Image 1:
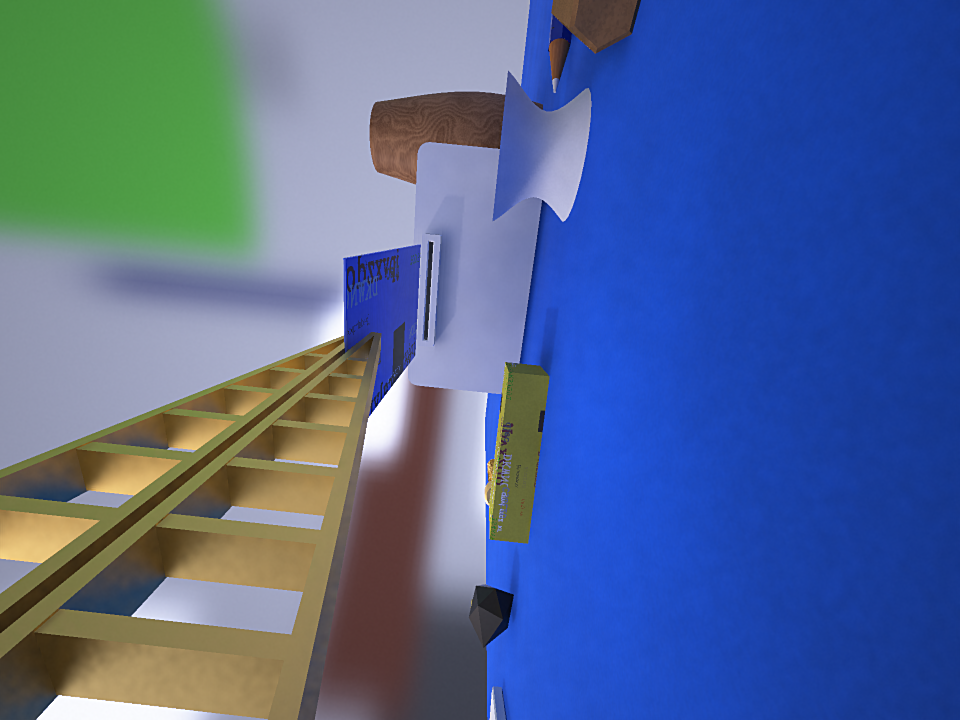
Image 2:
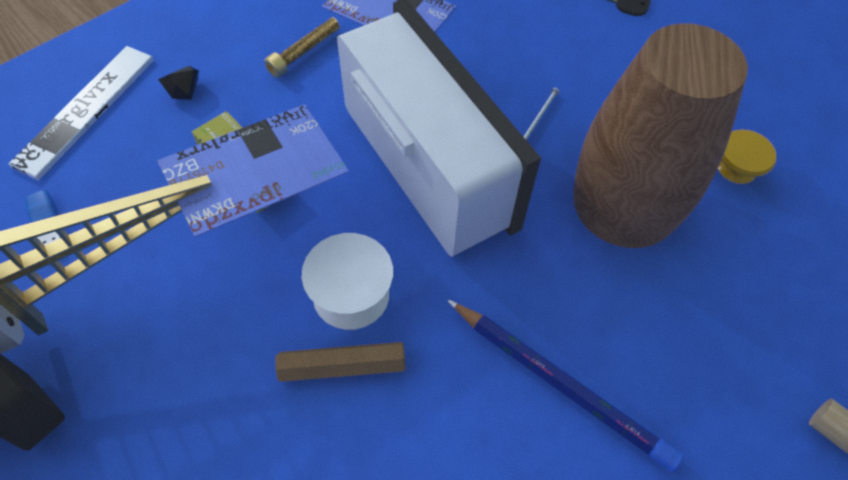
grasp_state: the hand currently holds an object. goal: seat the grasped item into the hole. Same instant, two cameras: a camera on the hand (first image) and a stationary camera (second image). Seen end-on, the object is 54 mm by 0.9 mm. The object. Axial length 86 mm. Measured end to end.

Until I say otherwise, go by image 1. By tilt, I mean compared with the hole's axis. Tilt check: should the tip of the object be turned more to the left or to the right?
left
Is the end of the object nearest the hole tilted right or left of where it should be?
right
